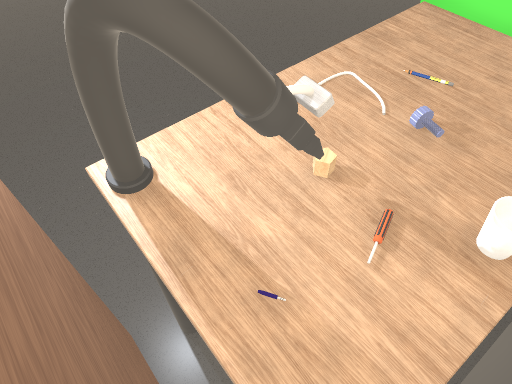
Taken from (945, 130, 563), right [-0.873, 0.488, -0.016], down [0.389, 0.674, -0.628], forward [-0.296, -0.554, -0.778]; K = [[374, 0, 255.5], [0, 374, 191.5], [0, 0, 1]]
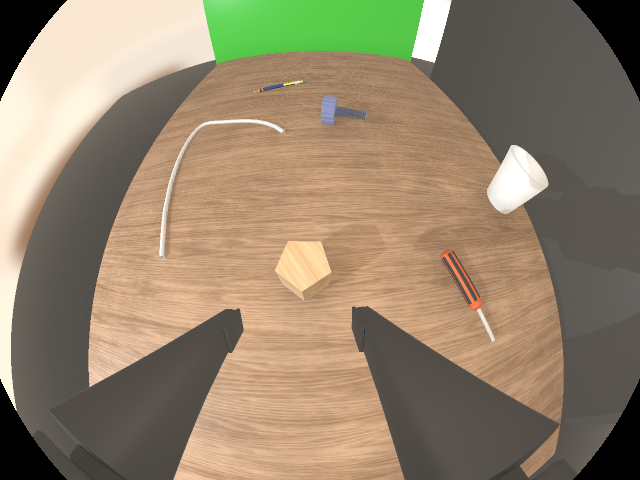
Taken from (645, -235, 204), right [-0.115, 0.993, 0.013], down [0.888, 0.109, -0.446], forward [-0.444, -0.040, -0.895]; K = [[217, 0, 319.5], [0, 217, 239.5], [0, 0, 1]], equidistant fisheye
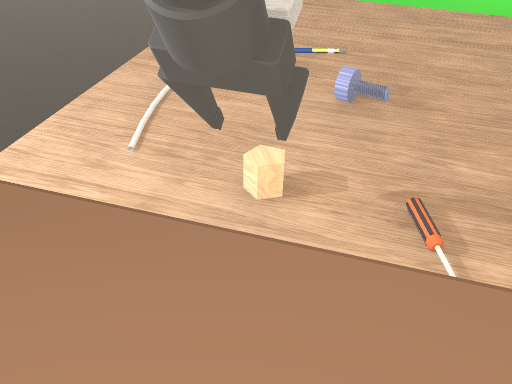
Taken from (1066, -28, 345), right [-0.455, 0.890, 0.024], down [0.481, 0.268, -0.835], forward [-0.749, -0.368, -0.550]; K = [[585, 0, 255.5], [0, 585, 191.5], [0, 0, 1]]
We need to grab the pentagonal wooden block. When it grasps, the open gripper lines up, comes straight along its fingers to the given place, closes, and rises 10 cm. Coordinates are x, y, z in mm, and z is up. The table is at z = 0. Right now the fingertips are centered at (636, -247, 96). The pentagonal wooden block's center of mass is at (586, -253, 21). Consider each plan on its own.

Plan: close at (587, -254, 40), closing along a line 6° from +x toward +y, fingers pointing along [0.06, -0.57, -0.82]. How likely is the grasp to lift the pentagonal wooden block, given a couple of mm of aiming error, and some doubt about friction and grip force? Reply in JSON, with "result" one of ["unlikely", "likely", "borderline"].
{"result": "borderline"}

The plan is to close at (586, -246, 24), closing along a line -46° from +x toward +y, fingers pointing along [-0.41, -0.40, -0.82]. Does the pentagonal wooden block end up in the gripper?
Yes.

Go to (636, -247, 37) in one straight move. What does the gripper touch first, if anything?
Nothing

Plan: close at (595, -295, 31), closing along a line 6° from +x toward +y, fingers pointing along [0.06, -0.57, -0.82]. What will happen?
The fingers miss it, and close on air.

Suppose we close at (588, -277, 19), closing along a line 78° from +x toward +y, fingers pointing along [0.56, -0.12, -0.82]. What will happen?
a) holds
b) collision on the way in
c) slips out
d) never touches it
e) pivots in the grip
b

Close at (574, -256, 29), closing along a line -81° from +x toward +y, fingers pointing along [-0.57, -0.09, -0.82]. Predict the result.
It's held firmly, and lifts cleanly.

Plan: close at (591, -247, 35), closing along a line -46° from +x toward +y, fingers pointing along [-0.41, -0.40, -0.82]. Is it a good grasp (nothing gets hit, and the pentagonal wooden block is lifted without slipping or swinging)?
Yes

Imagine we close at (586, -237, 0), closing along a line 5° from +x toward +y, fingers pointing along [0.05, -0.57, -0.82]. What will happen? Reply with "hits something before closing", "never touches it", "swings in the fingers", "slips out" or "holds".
hits something before closing

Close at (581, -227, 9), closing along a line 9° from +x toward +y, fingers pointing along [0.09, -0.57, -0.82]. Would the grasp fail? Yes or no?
Yes

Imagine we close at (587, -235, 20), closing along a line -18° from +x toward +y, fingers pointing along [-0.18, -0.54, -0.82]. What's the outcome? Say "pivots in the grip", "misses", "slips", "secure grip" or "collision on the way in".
slips

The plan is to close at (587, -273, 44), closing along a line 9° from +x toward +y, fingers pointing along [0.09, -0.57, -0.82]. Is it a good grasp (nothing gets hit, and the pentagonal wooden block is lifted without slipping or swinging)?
No
